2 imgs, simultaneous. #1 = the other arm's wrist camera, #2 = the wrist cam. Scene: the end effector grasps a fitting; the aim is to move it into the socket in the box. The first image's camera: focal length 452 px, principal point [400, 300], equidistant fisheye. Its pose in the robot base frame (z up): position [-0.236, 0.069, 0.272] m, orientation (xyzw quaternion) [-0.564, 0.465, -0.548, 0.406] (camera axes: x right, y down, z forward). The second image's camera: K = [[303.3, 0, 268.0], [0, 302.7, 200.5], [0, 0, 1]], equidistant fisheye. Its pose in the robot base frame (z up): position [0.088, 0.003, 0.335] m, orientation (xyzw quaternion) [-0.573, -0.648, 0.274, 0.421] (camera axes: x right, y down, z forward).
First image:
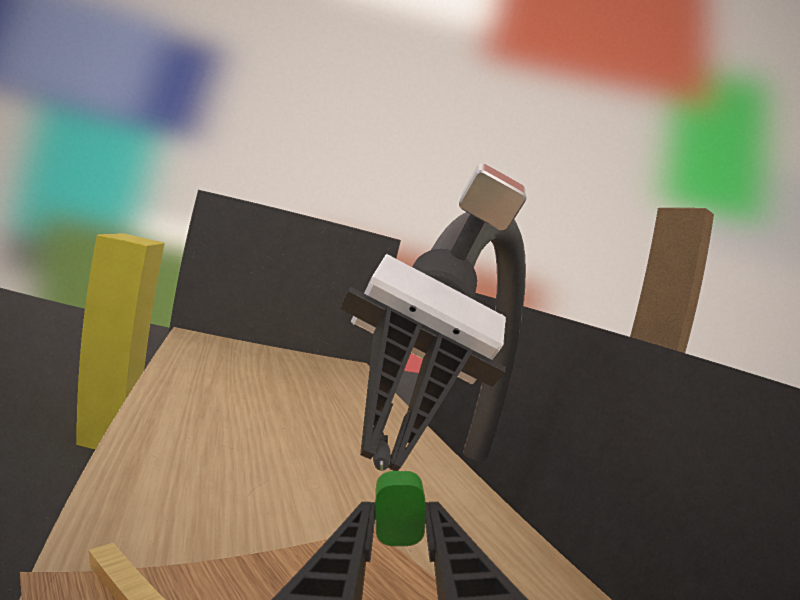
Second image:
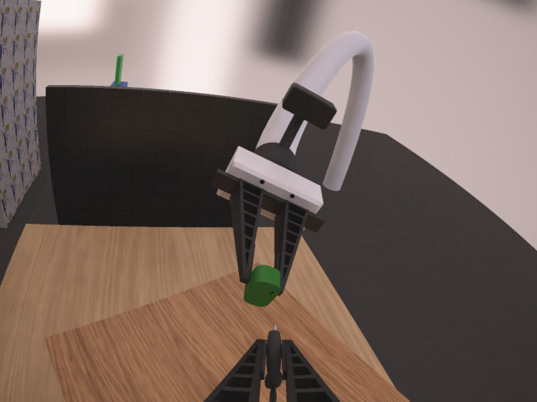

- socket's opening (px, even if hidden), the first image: [386, 489]
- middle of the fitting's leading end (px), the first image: [381, 467]
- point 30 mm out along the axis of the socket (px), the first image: [386, 465]
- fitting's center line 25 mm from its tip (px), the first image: [381, 451]
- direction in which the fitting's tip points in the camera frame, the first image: [0.03, 0.00, -1.00]
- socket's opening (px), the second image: [271, 293]
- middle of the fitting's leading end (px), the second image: [274, 326]
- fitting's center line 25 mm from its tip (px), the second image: [273, 359]
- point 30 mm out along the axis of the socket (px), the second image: [270, 328]
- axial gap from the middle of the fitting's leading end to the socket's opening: 2.7 cm
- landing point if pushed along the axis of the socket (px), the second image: [274, 294]
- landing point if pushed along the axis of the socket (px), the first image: [381, 489]
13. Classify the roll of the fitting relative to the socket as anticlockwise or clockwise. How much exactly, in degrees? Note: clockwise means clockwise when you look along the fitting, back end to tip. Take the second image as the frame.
Unclear from this view: somewhere between 8° clockwise and 22° anticlockwise. A closer look or another angle would help.
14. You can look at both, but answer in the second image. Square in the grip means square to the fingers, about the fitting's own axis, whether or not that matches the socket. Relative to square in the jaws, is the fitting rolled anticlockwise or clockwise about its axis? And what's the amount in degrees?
Can't tell exactly from this view: probably between 35° clockwise and 4° clockwise. A closer look or another angle would help.
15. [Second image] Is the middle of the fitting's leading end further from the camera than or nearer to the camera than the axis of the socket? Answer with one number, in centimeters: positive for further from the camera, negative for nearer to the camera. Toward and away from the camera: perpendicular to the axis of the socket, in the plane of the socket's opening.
0.1
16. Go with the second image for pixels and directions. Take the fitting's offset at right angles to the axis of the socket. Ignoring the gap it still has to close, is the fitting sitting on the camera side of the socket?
No
